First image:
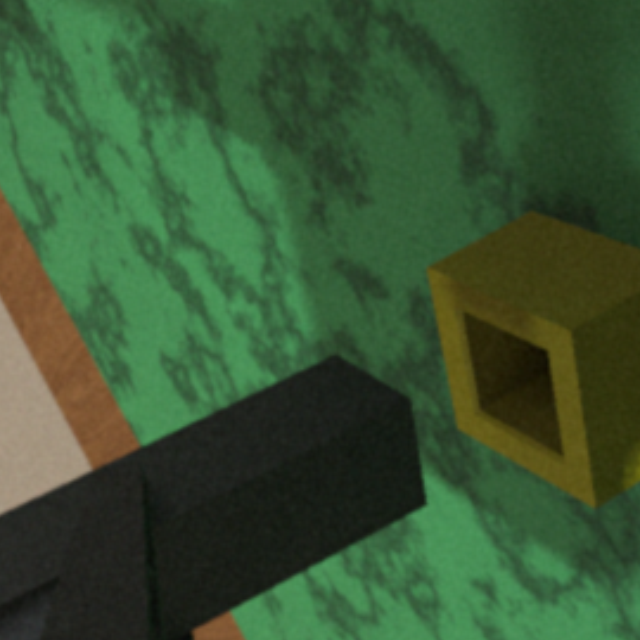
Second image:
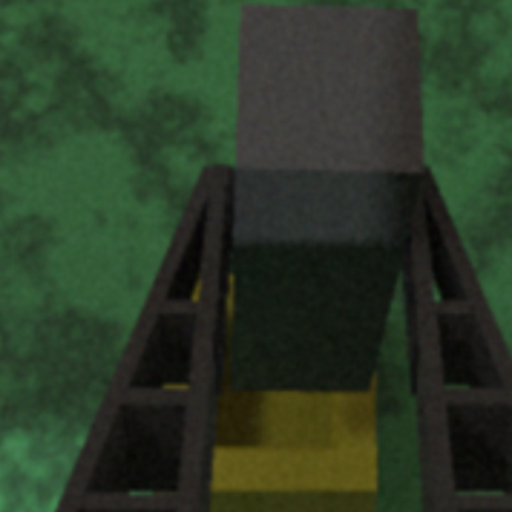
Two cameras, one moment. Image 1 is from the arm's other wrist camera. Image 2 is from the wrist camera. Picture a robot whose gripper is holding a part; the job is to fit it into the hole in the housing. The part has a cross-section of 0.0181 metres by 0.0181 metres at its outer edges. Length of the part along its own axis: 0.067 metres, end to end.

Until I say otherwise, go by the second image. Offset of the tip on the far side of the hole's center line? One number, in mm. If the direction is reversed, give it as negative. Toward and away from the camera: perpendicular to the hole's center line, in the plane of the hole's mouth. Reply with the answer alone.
0

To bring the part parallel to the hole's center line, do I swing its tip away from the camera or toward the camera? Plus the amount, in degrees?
0°
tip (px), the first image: (380, 428)
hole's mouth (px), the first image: (508, 384)
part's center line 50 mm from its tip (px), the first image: (79, 580)
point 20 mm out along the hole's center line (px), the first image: (405, 444)
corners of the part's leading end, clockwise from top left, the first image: (335, 353), (411, 398), (427, 505), (354, 454)
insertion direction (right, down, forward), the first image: [0.85, -0.43, 0.31]
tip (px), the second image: (299, 323)
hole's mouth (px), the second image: (266, 378)
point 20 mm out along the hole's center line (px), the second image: (262, 332)
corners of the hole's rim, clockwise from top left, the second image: (202, 314), (332, 314), (332, 446), (197, 446)
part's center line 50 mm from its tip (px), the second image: (320, 161)
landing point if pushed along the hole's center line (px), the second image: (301, 379)
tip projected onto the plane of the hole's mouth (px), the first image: (504, 357)
